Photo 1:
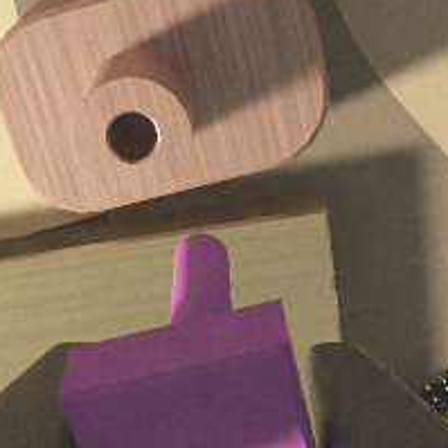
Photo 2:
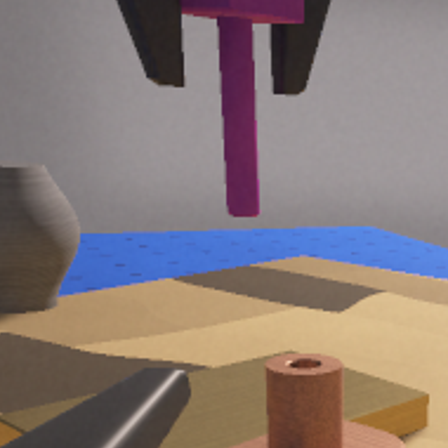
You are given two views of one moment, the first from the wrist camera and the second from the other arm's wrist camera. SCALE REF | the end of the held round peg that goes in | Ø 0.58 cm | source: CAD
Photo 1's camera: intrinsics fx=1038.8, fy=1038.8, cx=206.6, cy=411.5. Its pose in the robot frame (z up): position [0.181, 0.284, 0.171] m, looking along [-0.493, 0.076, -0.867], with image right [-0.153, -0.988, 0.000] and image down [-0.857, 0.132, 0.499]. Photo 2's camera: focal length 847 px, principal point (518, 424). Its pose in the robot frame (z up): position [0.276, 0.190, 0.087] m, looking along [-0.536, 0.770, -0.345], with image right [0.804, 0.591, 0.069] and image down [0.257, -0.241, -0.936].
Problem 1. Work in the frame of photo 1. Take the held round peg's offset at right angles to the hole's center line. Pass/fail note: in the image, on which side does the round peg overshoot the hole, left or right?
Right
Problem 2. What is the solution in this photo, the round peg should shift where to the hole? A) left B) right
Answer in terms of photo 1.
A
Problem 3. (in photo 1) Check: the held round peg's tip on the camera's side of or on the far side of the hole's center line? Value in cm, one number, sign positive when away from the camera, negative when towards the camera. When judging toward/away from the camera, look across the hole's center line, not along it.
+0.40
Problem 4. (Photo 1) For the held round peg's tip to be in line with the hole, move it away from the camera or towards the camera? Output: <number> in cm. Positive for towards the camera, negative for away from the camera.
+0.40
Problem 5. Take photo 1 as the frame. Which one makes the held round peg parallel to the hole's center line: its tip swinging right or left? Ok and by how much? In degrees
Right, 0.2°
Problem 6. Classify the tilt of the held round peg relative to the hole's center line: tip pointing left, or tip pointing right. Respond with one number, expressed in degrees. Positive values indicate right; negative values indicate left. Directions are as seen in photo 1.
-0.2
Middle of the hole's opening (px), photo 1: (133, 137)
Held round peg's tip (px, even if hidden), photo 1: (201, 257)
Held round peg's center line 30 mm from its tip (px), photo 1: (201, 392)
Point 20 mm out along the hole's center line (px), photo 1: (121, 185)
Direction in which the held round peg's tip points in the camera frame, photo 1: [0.00, -0.50, 0.87]
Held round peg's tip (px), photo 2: (243, 215)
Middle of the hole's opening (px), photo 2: (304, 363)
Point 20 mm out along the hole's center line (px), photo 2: (302, 263)
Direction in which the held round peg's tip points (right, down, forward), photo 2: [-0.07, 0.94, 0.35]
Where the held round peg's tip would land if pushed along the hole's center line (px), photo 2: (250, 364)
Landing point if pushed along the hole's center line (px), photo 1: (202, 176)
